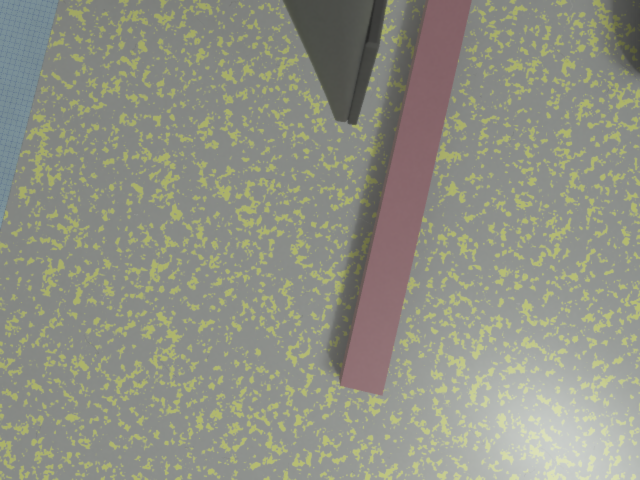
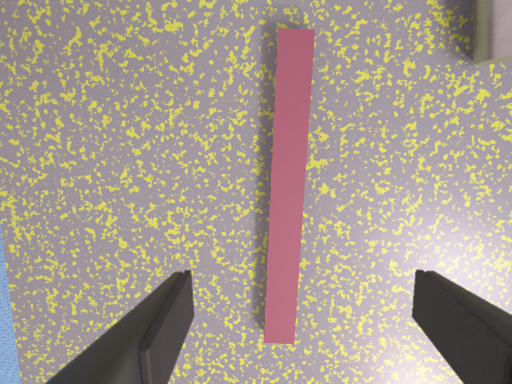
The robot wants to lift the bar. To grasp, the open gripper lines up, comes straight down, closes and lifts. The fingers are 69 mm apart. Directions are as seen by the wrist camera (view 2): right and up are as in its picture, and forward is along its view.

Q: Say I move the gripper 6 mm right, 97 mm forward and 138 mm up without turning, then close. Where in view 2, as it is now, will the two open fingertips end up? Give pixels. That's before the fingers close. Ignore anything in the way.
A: (233, 25) and (343, 21)

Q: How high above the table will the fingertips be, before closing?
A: 9 mm

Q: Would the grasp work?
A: Yes

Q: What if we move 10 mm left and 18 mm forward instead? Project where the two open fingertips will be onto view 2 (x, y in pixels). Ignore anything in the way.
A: (176, 277) and (361, 277)

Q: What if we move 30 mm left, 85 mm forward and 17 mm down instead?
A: (171, 275) and (287, 274)

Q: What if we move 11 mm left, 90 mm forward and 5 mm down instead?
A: (204, 253) and (318, 252)

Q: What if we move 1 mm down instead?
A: (193, 296) and (412, 296)
